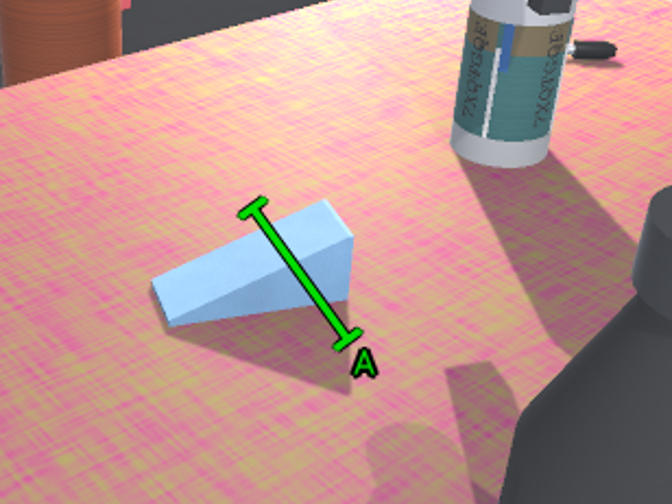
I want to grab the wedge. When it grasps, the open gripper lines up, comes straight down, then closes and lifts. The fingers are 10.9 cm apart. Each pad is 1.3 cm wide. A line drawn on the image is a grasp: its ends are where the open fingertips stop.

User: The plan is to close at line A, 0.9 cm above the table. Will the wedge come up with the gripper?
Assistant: Yes.
